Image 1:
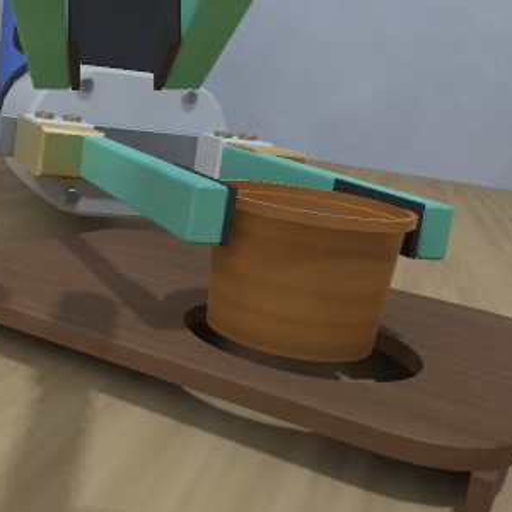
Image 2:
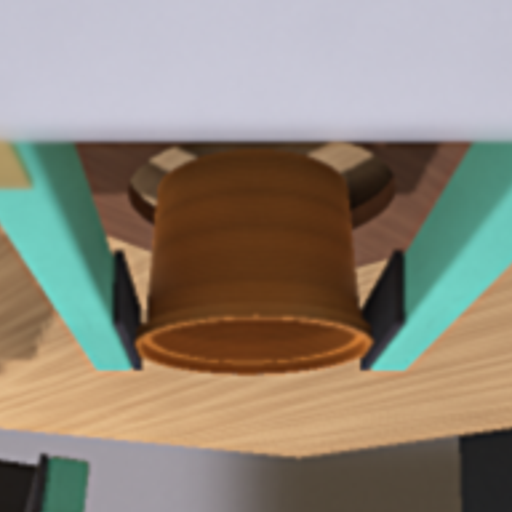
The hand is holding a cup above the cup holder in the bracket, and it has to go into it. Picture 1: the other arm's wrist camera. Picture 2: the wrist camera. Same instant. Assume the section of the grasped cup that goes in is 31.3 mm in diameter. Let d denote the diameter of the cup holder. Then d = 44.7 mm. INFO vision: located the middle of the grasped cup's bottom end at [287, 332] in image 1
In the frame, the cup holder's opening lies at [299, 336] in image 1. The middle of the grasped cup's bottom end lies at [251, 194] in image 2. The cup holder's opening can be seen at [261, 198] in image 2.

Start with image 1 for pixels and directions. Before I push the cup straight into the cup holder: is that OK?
Yes. It's lined up and straight, so slide it straight in.
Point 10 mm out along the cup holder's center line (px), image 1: [308, 286]
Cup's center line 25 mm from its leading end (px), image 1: [308, 205]
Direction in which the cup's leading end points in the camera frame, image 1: [-0.13, 0.98, 0.14]
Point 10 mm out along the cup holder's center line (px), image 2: [261, 255]
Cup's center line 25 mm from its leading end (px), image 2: [252, 341]
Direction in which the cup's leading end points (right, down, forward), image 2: [0.00, -0.99, 0.10]
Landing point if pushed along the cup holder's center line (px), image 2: [251, 193]
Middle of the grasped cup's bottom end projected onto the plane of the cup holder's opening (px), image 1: [287, 333]
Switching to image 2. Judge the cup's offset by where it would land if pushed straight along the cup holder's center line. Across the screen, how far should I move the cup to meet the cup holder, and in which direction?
2 mm to the right
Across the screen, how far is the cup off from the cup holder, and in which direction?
2 mm to the left
